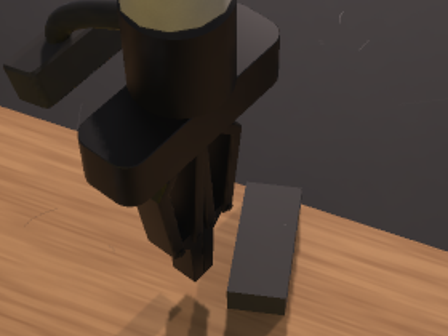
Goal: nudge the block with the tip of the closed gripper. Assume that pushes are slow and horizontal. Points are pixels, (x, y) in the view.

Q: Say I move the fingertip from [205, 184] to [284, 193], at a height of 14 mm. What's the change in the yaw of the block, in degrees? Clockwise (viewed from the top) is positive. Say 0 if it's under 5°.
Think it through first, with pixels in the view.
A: In the view, it goes mostly right.
The center of mass is at [265, 247].
The push's line passes above the center of mass.
Pushing right, above the center of mass, turns it clockwise.
Answer: 33
